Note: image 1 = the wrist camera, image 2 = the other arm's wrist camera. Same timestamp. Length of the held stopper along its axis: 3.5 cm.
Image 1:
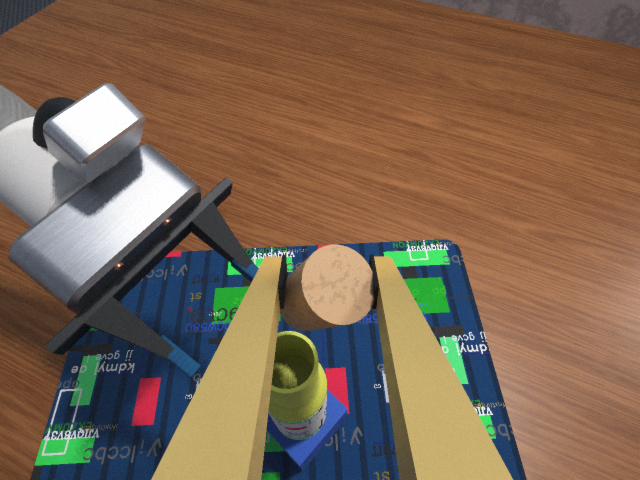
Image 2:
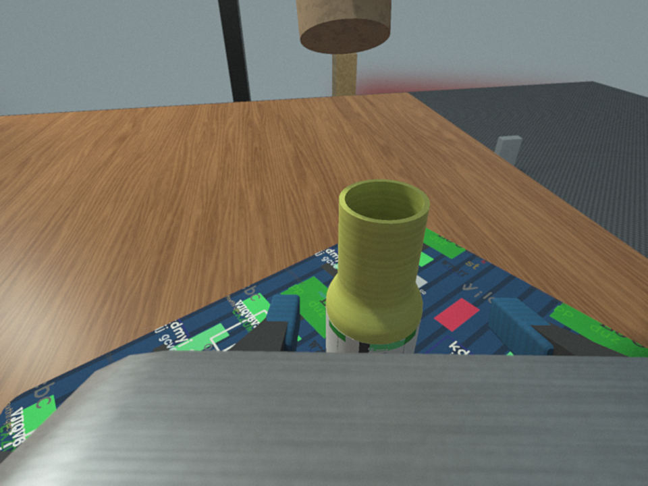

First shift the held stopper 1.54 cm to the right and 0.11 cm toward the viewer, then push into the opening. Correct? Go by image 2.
No. Swing the held stopper's rear end 5° to the right and 26° toward the viewer, pivoting on its lower end. Then make that move, and guide it straight in.
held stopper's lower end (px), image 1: (305, 300)
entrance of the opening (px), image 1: (287, 360)
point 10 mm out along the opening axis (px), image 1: (285, 354)
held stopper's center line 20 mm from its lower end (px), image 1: (323, 291)
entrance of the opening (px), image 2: (383, 199)
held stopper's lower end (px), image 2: (344, 38)
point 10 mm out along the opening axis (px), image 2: (386, 173)
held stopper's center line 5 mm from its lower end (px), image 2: (344, 19)
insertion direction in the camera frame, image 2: [0.01, 0.80, 0.59]
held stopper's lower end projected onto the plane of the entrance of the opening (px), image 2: (341, 195)
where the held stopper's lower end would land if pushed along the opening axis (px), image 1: (308, 340)
